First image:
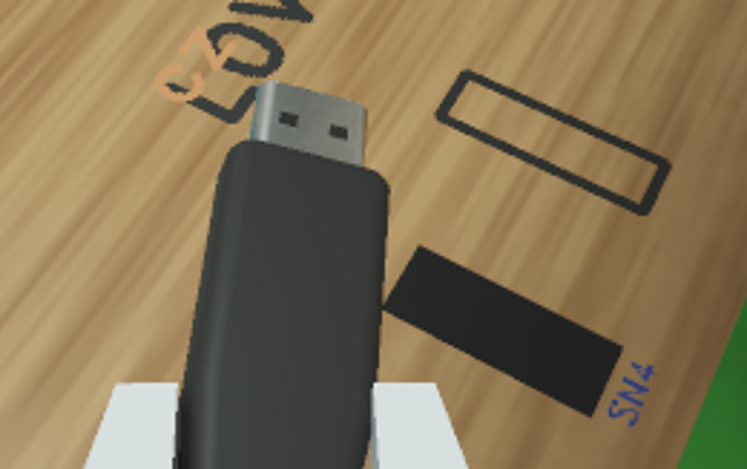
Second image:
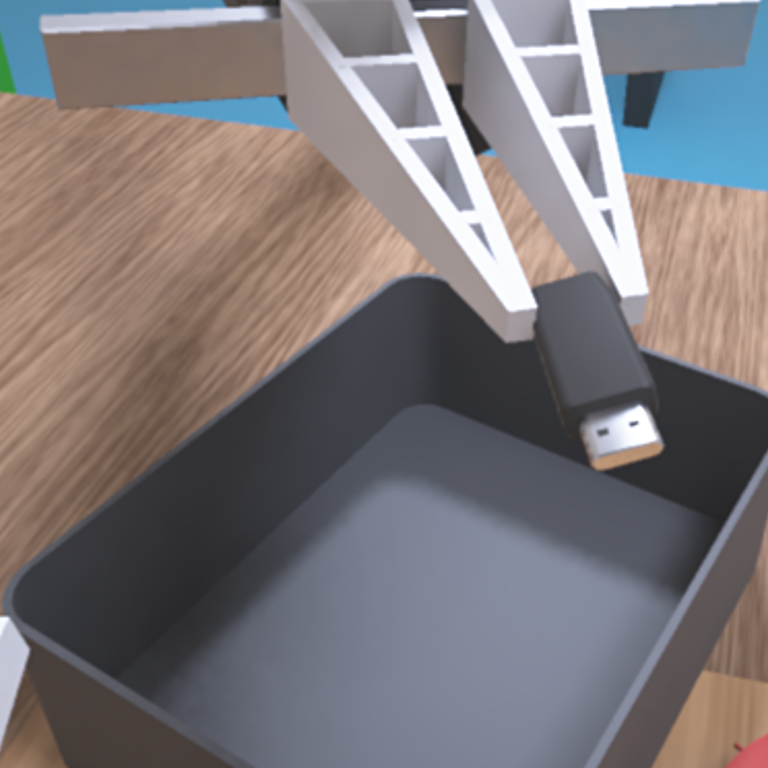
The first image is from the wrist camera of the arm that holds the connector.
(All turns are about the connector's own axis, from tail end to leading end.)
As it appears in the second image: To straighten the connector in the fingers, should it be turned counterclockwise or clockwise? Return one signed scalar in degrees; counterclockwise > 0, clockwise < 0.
-16
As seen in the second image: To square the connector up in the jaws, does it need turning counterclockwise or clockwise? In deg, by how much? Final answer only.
clockwise, 16°
